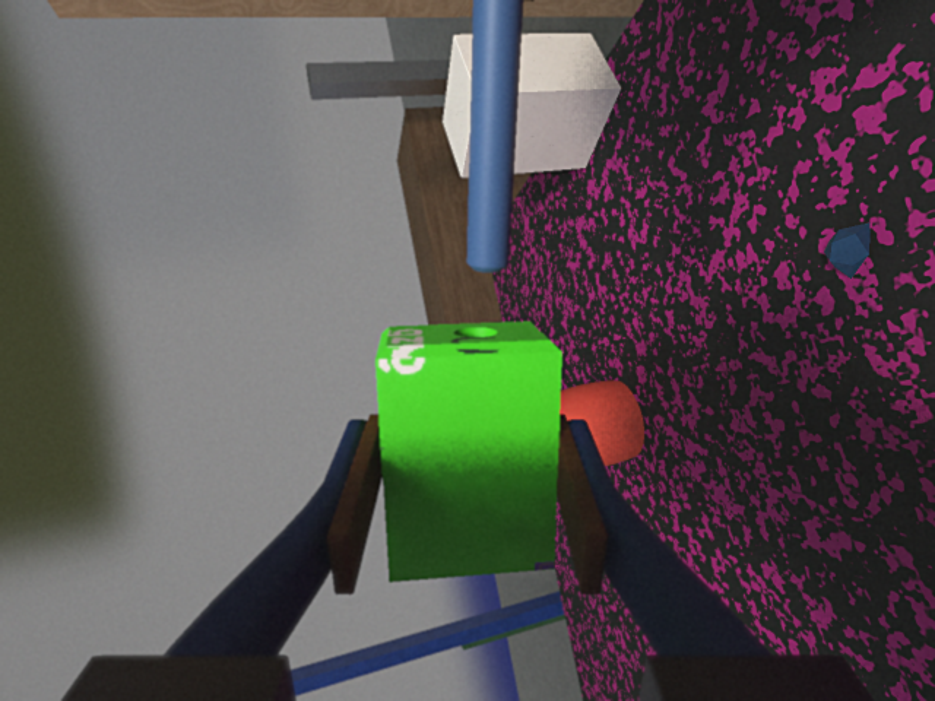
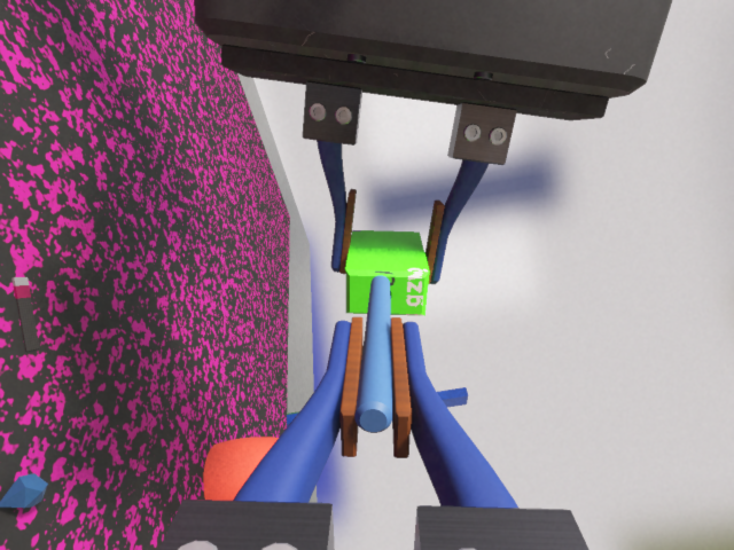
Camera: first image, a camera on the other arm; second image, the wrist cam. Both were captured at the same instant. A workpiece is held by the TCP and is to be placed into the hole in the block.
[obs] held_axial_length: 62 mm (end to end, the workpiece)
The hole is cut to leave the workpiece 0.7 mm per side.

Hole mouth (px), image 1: (475, 332)
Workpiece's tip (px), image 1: (487, 268)
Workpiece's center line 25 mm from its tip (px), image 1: (496, 53)
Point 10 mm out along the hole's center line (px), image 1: (474, 267)
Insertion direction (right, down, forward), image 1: [0.01, 0.97, 0.26]
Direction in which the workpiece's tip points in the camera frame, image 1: [-0.02, 0.92, 0.39]
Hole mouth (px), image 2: (381, 295)
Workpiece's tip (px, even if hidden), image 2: (380, 283)
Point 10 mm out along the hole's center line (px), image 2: (381, 311)
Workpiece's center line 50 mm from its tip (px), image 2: (375, 377)
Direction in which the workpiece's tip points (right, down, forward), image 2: [0.05, -0.30, 0.95]
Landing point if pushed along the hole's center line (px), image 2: (380, 267)
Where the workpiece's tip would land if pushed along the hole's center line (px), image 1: (487, 348)
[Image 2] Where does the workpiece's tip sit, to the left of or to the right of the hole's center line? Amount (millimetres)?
Left, 0.2 mm
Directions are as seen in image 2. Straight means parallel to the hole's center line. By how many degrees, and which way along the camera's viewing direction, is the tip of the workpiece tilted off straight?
8° away from the camera
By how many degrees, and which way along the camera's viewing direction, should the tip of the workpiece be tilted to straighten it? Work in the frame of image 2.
8° toward the camera
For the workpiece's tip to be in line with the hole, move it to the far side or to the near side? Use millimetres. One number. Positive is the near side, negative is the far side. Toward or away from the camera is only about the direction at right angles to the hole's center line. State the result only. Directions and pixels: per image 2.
-9.8
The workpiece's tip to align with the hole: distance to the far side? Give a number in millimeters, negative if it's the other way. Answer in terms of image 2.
9.8
